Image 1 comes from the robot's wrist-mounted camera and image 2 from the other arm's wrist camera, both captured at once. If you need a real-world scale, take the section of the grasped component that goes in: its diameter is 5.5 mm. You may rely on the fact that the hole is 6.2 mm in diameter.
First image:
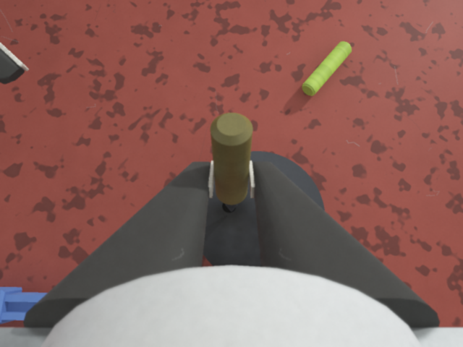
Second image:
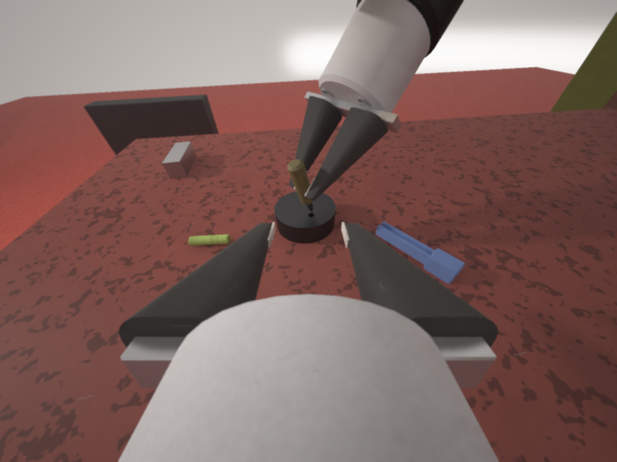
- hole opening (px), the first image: [229, 206]
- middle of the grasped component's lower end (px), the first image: [231, 210]
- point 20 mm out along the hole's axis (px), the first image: [229, 197]
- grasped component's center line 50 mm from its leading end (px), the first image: [231, 141]
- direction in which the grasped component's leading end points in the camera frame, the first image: [0.00, 0.52, 0.85]
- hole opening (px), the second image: [311, 215]
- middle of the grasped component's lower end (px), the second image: [312, 212]
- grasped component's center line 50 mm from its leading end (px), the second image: [297, 171]
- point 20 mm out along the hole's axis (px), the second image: [310, 197]
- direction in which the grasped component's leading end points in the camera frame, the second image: [0.24, 0.54, 0.81]
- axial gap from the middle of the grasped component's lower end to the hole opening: 0.001 m
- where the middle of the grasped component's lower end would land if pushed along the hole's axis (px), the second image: [312, 213]
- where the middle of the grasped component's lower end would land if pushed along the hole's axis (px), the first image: [231, 211]

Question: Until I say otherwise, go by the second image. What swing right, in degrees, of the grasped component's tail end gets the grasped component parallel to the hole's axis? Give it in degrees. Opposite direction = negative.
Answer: 12

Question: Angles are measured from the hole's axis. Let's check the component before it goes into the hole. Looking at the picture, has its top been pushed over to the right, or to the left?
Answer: Left

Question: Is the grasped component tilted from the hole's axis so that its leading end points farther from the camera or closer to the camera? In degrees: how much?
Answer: farther, 12 degrees

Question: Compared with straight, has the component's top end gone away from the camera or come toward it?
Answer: Toward

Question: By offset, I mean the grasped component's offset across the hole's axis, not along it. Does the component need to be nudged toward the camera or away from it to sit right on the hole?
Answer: Toward it

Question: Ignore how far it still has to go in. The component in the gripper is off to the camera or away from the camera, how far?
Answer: Away from the camera, 2 mm.

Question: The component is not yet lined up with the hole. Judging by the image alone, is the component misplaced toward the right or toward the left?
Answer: Toward the right

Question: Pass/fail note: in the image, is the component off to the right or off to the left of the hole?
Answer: Off to the right
